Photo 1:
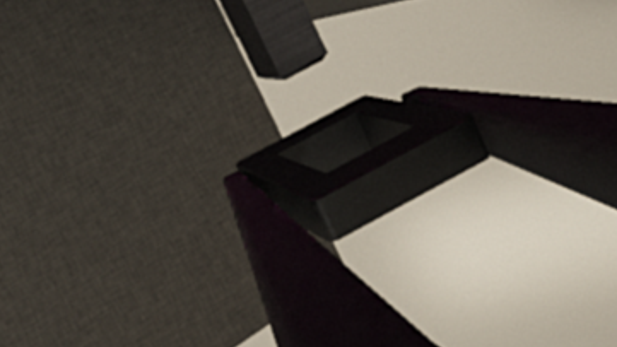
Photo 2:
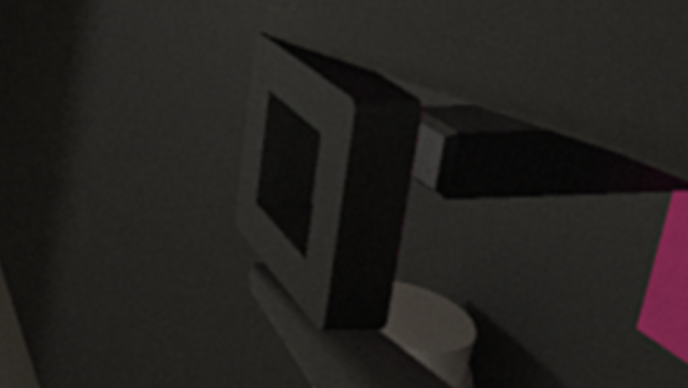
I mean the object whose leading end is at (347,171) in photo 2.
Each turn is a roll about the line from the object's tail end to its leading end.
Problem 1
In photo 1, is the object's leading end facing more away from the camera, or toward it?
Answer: toward
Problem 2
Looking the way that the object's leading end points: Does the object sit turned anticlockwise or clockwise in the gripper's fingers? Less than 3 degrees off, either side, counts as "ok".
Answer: clockwise
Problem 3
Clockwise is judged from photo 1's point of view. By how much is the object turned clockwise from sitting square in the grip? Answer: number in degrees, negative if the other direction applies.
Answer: -8
